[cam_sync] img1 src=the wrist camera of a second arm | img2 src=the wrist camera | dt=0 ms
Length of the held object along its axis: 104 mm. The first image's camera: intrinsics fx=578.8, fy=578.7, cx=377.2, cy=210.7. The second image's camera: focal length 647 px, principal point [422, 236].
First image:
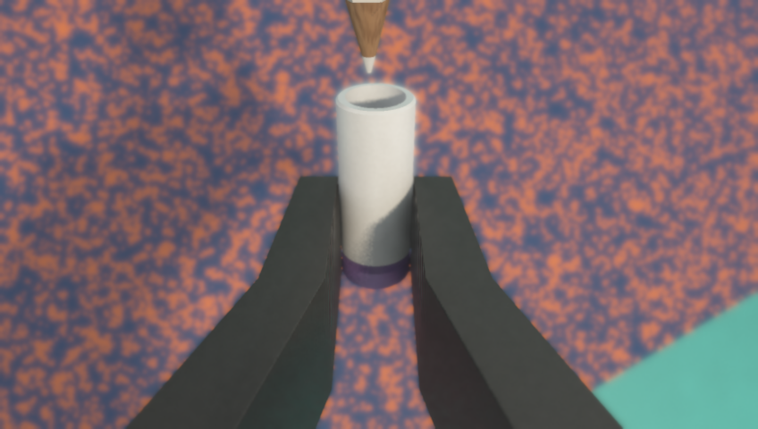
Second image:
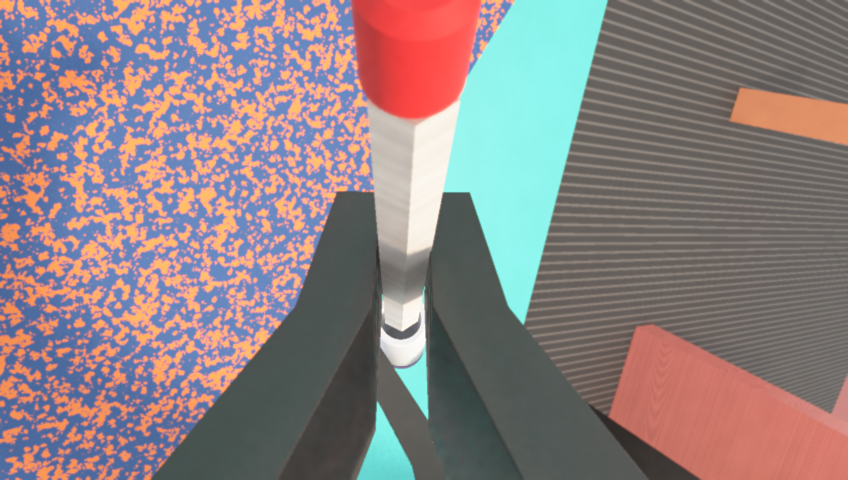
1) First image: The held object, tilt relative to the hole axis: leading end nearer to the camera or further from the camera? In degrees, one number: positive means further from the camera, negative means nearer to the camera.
3
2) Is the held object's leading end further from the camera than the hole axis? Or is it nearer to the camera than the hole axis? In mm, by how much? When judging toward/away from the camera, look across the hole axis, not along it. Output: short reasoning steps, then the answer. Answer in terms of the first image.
The first image: leading end at [369, 72], hole at [375, 96]
The second image: leading end at [400, 322], hole at [400, 319]
Let g be the gap along the axis, d the offset away from the first image's camera, and s the offset to the right in the first image
s ≈ -0.9 mm
In the first image it looks 3.1 mm out along the axis: 0.93 g + 0.37 d = 3.1
In the second image it looks -0.6 mm out along the axis: 0.22 g + 0.82 d + 0.53 s = -0.6
Solving: g = 3.8 mm, d = -1.2 mm
So: 1.2 mm nearer
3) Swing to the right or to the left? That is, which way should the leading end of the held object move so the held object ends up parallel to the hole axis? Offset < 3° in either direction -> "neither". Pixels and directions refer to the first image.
neither
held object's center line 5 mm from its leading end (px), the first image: [368, 36]
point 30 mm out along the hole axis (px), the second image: [400, 279]
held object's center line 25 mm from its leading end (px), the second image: [401, 296]
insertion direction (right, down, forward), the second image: [-0.03, 0.34, 0.94]
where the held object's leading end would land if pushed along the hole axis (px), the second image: [400, 326]
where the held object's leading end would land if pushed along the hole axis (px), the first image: [369, 99]
